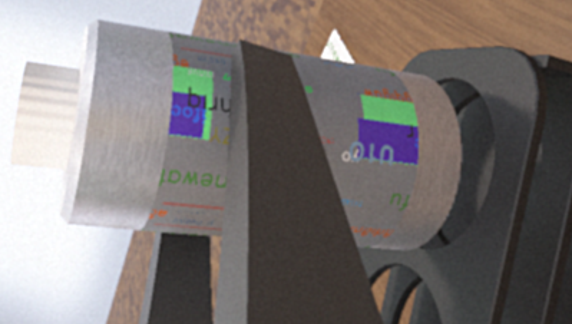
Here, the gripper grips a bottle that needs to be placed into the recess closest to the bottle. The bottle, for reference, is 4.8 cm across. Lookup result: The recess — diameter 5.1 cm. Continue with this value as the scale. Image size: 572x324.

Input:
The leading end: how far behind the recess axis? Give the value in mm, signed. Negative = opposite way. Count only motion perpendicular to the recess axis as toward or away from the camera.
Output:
-8
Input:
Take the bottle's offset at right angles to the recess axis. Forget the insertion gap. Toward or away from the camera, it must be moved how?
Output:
Away from the camera
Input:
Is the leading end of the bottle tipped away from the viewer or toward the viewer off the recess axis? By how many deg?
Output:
Away, 1.1 degrees
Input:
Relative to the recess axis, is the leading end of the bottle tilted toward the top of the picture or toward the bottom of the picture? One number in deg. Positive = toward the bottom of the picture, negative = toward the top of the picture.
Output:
-5.1
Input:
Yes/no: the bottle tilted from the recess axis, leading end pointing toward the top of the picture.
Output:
Yes
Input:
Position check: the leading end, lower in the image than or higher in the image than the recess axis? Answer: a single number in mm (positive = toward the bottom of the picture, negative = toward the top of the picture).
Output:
1
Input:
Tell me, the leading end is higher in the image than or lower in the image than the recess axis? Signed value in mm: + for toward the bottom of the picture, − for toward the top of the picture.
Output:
1
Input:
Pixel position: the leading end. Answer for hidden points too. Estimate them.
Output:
[410, 161]
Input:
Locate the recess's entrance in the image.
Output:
[433, 161]
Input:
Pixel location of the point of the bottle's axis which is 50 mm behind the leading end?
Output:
[238, 139]
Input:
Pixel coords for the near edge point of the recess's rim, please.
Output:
[491, 174]
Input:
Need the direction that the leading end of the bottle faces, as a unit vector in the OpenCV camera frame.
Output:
[0.95, 0.14, 0.29]
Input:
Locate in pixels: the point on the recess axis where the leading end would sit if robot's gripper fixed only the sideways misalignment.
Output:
[396, 153]
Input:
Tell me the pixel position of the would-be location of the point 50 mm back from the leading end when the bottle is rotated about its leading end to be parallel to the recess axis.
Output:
[241, 122]
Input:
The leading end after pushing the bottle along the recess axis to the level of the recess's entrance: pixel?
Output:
[448, 169]
